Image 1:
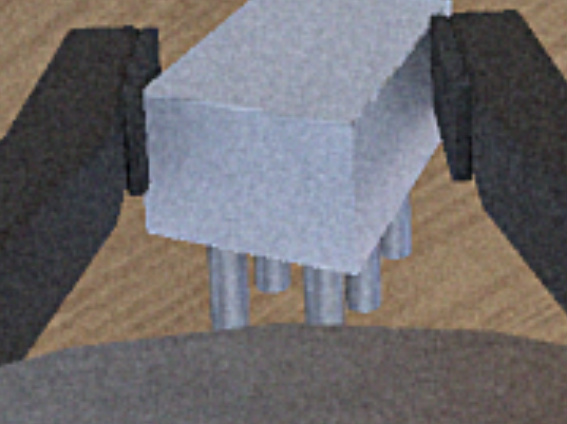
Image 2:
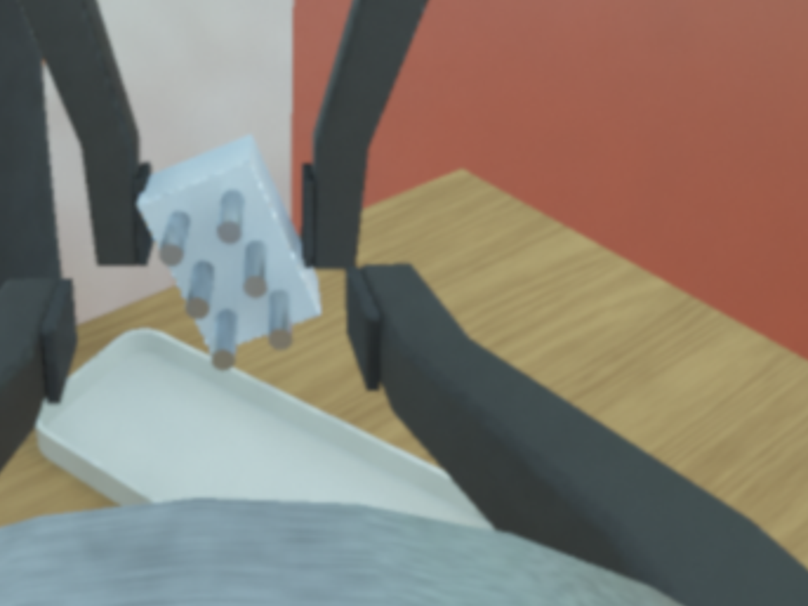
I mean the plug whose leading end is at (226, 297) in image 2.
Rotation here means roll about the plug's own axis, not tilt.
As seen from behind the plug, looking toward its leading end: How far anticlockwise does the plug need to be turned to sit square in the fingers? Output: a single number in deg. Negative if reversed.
+23

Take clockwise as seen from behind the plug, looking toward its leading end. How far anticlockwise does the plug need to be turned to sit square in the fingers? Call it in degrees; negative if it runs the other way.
+23
